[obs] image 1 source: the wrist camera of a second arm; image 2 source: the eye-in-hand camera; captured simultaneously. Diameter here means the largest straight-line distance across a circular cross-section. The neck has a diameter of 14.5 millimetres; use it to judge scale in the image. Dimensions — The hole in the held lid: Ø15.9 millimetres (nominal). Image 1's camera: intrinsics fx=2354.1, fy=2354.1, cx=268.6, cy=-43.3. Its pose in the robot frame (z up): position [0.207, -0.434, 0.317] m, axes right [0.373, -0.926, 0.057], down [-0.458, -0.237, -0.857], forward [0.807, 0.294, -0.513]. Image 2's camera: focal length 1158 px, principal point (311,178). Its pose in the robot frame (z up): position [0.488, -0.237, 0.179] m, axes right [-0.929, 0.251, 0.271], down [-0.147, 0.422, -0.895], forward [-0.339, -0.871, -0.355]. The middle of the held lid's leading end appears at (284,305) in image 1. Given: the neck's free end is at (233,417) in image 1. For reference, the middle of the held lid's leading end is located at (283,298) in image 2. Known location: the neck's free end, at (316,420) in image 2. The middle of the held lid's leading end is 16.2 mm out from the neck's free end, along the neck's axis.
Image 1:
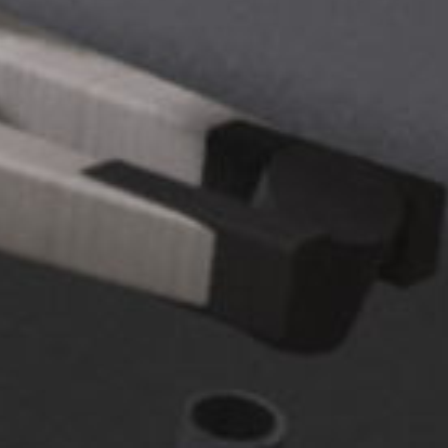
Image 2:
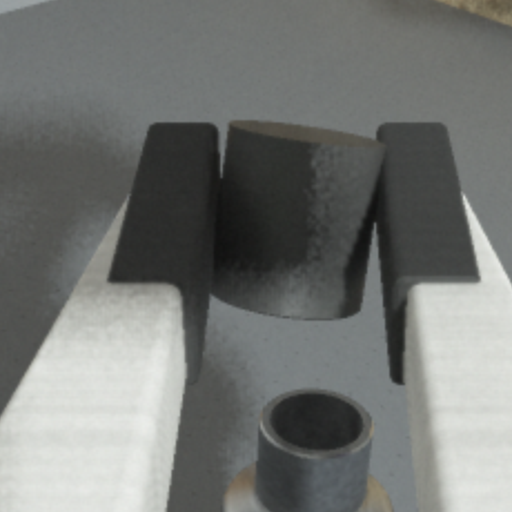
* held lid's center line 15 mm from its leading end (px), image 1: (321,223)
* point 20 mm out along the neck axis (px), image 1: (252,286)
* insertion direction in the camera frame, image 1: [-0.13, 0.93, 0.34]
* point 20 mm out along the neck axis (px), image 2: (329,283)
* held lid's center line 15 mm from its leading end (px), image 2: (301,177)
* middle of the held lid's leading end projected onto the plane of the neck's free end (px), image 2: (275,407)
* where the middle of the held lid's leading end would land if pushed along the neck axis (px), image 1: (268,409)

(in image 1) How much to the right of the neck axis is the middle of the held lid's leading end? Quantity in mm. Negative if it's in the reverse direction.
4.6

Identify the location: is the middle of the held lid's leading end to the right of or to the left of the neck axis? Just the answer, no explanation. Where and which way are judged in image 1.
right

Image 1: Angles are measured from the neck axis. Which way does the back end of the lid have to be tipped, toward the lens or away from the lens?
Away from the lens

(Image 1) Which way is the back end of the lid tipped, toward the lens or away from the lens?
Toward the lens

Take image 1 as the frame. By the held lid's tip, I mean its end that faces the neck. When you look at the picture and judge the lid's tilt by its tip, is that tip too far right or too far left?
The tip is too far left.

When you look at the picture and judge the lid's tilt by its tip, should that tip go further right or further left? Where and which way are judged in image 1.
The tip should go further right.

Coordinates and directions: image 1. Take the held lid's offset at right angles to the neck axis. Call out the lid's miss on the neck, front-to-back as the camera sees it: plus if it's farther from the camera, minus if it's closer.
+3.3 mm

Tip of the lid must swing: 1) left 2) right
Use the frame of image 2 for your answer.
2

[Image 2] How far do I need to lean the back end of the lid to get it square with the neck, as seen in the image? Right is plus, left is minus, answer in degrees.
-3°
